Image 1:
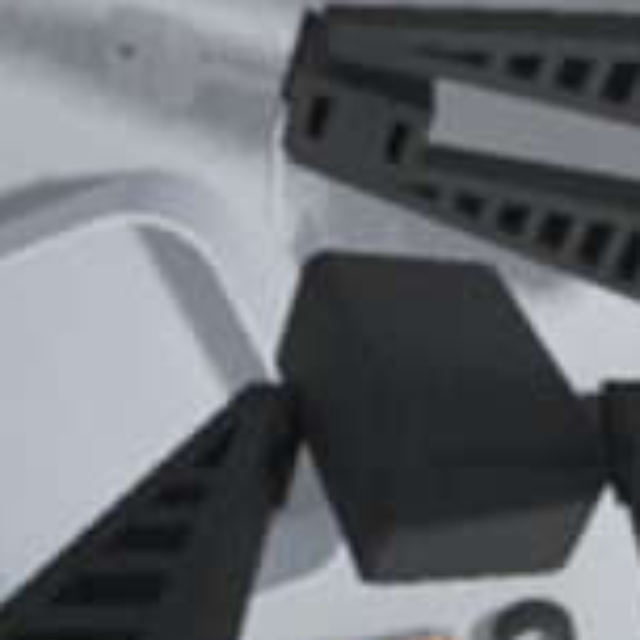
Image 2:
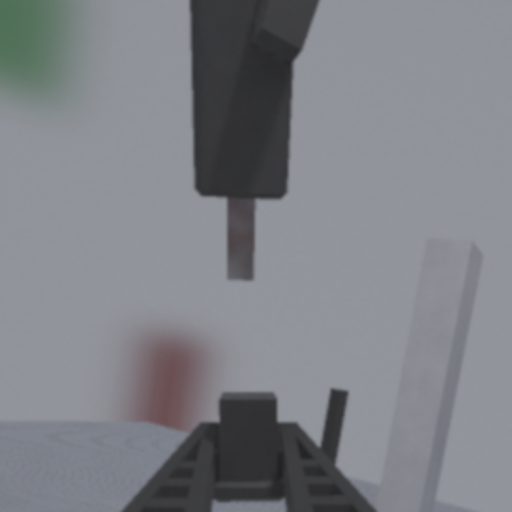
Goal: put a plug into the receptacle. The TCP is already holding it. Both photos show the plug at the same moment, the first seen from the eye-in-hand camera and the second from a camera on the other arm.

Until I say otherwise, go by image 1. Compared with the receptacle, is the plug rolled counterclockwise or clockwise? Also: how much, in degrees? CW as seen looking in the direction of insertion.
Counterclockwise, 1°
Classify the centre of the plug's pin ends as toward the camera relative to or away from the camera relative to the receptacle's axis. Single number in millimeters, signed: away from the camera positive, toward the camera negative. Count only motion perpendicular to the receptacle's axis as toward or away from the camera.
1.7
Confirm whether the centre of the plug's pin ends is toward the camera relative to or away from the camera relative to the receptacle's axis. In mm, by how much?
Away, 1.7 mm
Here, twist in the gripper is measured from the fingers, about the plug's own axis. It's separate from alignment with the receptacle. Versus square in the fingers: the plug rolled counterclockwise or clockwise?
Clockwise
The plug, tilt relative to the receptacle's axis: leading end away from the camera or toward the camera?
Toward
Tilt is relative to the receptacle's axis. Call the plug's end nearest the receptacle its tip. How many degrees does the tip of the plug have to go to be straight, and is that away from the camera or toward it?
3°, away from the camera
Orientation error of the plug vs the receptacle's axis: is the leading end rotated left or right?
Left
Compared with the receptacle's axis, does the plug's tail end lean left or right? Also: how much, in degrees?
Right, 19°
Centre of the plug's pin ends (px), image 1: (344, 235)
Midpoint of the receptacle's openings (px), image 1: (356, 131)
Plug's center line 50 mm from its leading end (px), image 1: (474, 485)
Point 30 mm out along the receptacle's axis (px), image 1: (349, 227)
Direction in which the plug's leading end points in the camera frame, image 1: [-0.39, -0.62, 0.68]
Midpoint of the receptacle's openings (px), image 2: (248, 395)
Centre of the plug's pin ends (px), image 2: (240, 274)
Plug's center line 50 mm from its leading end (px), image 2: (243, 23)
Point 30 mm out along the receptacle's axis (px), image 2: (247, 271)
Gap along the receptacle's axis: 29.3 mm
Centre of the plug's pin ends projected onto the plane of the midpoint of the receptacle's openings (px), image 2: (241, 395)
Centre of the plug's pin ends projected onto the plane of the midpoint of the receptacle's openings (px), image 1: (352, 141)
